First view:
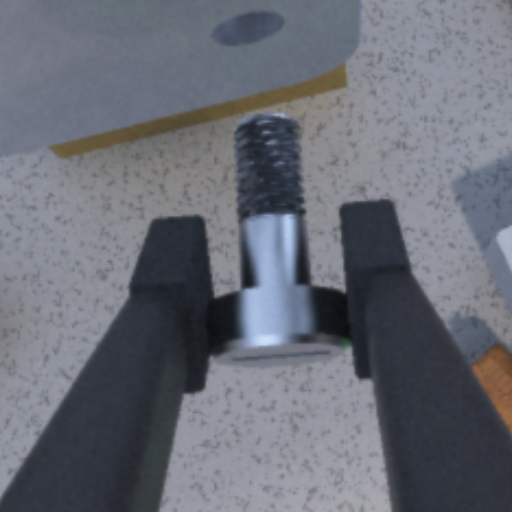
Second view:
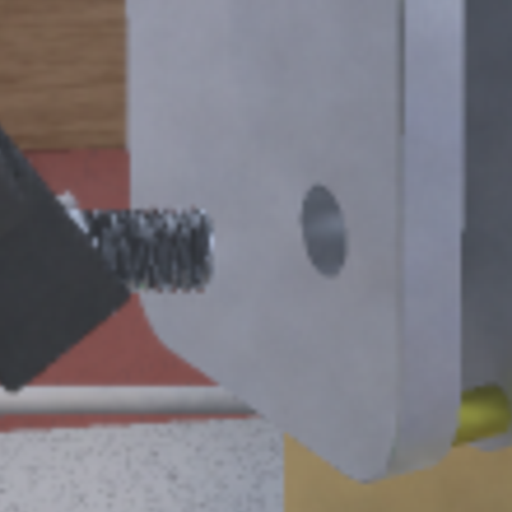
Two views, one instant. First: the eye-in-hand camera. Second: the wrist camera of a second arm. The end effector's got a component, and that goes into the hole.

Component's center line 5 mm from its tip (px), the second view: (151, 250)
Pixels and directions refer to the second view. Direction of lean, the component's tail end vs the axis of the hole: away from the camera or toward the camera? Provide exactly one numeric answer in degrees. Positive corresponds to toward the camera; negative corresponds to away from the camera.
-7
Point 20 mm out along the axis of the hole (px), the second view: (131, 266)
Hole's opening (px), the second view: (323, 231)
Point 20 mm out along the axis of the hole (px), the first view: (287, 185)
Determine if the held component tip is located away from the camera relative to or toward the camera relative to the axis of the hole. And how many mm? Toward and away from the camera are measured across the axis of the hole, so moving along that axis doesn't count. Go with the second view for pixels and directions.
Away, 0.6 mm
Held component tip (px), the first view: (266, 125)
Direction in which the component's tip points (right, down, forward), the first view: [-0.07, -0.91, 0.41]
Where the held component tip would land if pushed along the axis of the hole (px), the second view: (320, 228)
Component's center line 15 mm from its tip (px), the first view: (274, 250)
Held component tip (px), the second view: (203, 250)
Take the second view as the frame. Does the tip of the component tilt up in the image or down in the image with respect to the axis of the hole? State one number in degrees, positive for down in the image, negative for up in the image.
9
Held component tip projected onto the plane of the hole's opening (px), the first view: (243, 30)
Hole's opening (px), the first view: (248, 29)
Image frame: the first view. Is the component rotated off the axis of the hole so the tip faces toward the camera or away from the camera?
Away
